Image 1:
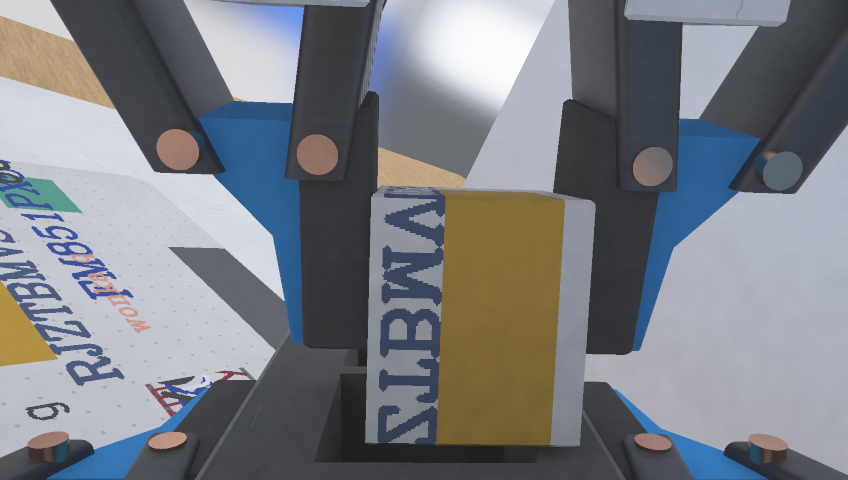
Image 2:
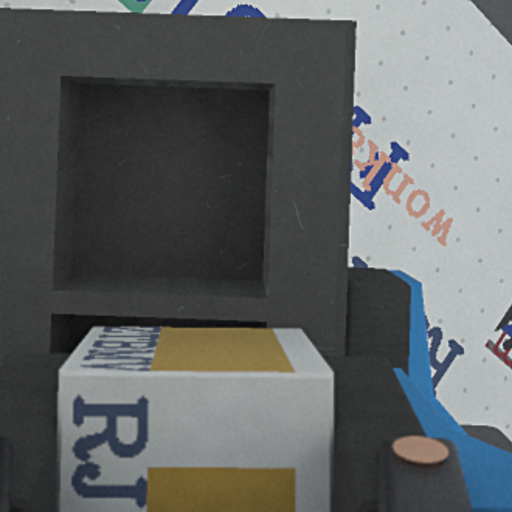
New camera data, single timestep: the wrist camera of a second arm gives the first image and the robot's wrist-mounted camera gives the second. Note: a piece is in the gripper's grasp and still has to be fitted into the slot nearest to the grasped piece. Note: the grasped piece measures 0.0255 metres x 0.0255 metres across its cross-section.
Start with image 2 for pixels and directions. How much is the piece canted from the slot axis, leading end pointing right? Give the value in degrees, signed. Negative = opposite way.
-1

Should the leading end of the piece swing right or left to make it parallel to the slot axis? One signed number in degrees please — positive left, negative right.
-1

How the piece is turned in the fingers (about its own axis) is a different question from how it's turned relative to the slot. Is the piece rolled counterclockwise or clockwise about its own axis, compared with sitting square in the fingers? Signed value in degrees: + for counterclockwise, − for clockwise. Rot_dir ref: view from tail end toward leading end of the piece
0

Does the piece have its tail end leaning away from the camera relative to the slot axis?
no

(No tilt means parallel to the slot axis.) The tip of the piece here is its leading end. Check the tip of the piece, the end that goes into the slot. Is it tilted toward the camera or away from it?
Away from it

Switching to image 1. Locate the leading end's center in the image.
[462, 405]

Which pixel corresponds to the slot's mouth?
[425, 411]

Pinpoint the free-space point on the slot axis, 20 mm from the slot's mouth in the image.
[427, 271]

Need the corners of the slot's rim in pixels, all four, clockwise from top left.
[340, 373], [506, 374], [540, 463], [313, 462]

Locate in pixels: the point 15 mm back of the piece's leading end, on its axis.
[466, 299]

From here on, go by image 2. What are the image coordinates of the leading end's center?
[195, 432]

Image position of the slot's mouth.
[155, 425]

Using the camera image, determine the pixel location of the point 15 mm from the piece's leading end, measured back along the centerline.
[195, 467]

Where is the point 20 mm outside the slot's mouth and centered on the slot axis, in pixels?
[141, 483]

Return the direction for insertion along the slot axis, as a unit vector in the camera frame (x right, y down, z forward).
[0.01, 0.01, 1.00]

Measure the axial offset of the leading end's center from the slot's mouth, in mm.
1

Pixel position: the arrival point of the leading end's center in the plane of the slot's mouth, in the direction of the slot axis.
[196, 429]

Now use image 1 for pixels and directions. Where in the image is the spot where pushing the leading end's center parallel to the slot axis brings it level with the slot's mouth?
[462, 412]

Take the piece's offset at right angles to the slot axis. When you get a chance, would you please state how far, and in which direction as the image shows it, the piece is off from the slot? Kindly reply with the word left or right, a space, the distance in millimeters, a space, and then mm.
right 5 mm

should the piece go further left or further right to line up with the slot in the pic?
further left
